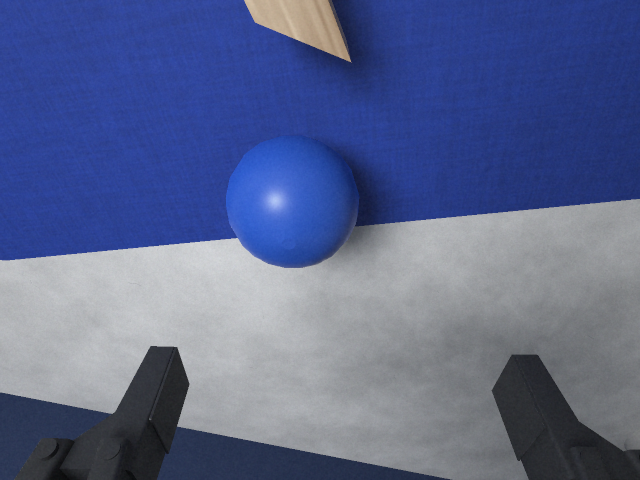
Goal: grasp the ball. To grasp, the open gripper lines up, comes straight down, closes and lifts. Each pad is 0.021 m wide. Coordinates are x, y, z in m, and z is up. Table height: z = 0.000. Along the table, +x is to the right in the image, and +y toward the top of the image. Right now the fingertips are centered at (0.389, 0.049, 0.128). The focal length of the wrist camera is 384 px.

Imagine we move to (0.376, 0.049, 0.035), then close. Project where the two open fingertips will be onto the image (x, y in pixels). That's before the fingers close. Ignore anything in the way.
(210, 206) and (409, 211)

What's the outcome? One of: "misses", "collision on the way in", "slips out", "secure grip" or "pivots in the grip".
secure grip
